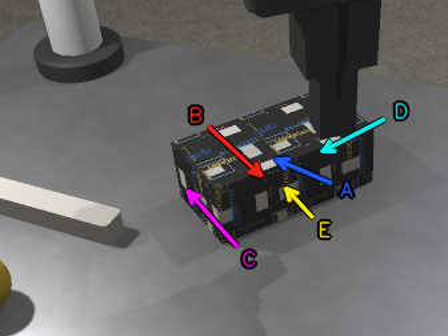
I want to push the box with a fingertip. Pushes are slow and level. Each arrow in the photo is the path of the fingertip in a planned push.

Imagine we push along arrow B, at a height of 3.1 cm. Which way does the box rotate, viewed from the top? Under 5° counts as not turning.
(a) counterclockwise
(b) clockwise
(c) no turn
a
